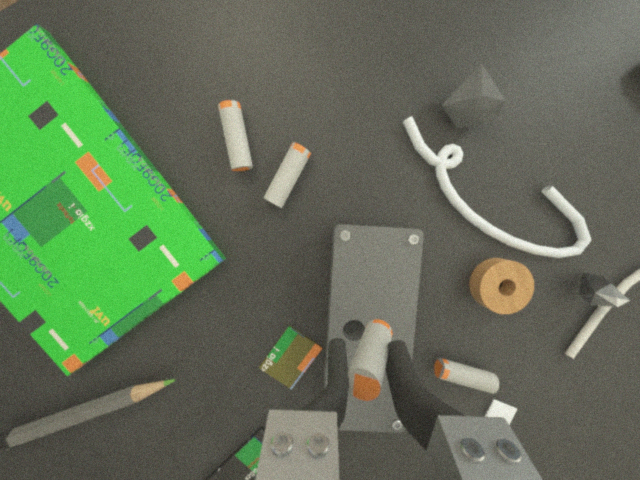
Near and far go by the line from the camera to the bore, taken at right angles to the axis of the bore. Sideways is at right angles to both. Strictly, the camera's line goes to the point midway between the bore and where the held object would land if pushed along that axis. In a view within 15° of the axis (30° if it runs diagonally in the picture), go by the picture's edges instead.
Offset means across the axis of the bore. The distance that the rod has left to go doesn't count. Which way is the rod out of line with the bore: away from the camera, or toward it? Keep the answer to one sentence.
It is out of line toward the camera.

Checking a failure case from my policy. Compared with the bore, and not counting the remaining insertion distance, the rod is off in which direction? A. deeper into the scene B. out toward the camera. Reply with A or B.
B

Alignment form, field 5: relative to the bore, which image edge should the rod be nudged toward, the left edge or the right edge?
Left edge

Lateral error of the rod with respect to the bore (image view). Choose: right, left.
Right

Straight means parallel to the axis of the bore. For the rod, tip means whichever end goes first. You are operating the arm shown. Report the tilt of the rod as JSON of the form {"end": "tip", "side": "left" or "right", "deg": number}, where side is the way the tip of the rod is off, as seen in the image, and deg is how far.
{"end": "tip", "side": "right", "deg": 22}
